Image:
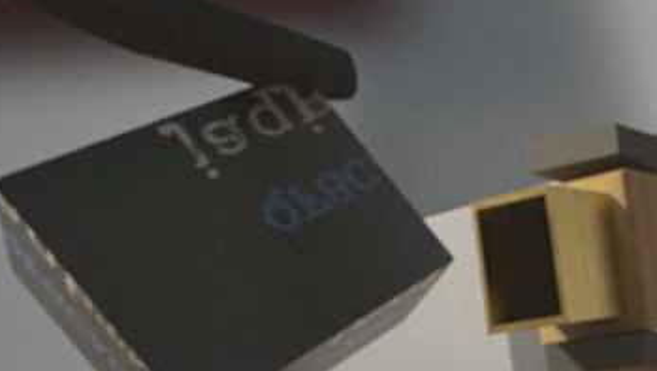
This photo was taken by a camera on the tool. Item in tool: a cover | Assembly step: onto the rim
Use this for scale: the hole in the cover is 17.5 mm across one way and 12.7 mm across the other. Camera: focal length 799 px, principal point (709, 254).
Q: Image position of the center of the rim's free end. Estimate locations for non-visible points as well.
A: (518, 261)

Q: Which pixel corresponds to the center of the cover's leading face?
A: (359, 204)

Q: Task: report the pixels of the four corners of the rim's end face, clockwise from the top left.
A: (470, 203), (549, 184), (568, 322), (488, 335)

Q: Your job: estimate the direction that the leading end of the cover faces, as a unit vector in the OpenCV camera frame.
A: [0.56, -0.48, 0.67]

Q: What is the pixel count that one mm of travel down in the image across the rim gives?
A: 8.4

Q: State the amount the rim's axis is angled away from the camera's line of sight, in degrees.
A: 36°

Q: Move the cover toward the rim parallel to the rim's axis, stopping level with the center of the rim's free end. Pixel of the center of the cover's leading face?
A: (505, 215)

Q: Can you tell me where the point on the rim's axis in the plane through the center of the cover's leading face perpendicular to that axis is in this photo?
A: (373, 263)

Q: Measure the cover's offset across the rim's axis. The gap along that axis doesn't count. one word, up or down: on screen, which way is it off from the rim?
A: up

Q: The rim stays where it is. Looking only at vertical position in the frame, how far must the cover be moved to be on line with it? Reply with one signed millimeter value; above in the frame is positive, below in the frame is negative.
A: -5.5 mm

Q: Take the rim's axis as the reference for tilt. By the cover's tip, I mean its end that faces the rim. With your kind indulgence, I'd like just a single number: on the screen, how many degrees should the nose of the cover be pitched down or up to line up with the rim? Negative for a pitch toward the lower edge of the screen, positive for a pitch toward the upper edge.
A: -29°

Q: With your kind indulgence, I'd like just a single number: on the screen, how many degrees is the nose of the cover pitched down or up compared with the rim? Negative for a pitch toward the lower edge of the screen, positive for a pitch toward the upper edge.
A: +29°

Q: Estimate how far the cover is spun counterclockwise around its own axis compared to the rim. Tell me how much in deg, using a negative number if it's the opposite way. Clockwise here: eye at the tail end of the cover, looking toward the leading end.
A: 21

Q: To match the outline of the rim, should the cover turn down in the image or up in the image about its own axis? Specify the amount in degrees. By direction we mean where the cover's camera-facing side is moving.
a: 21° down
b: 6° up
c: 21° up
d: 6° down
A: a

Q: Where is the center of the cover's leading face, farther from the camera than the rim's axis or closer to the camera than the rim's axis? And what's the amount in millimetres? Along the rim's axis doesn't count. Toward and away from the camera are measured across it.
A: Farther, 2.0 mm

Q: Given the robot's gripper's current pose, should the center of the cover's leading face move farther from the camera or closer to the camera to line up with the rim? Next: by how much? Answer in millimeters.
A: Closer, 2.0 mm

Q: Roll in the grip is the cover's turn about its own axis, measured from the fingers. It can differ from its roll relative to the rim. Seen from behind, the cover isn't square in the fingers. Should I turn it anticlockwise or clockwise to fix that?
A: clockwise

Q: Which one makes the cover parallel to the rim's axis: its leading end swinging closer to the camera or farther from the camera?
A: Farther

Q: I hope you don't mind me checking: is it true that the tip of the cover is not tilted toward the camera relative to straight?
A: No

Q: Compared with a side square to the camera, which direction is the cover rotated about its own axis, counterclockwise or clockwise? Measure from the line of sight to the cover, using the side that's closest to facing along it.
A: Counterclockwise
